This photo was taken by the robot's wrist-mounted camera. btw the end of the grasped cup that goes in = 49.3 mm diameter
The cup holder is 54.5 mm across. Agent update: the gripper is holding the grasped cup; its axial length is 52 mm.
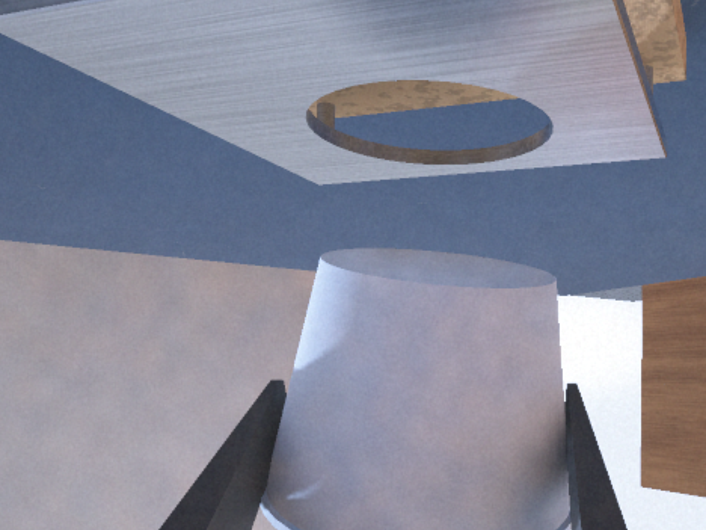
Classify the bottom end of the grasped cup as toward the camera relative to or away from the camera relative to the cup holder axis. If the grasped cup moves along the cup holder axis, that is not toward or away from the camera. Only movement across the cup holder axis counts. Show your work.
Leading end at [440, 265], cup holder at [431, 129]
Gap along the axis ≈ 32.0 mm
Pushed straight in, it lands at [442, 114]
Its miss has a component of 14.9 px toward the camera
Scale that way ≈ 1.59 px/mm
Offset = 14.9 / 1.59 = 9.4 mm
Final answer: Toward

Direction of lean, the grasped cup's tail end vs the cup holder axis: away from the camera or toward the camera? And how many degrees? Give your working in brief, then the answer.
If it were straight, the grasped cup would be seen about 81° from end-on
It's seen about 98° from end-on
Its tail end leans 98 - 81 = 17° away from the camera, so its leading end points toward the camera
Final answer: Away, 17°

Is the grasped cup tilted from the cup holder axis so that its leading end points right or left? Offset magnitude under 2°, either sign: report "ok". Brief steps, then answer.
Leading end at [440, 265]
50 mm back along its center line: [422, 483]
If it were straight, that would be at [437, 503]
The difference has a component of 15.4 px left
At about 4.58 px/mm, that's 15.4 / 4.58 = 3.4 mm
Its tail end leans asin(3.4 / 50) = 4° that way, so its leading end points right
Final answer: Right
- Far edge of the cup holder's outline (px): [431, 164]
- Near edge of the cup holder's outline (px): [431, 80]
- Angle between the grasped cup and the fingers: 70°
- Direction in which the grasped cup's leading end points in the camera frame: [0.11, -0.96, -0.27]
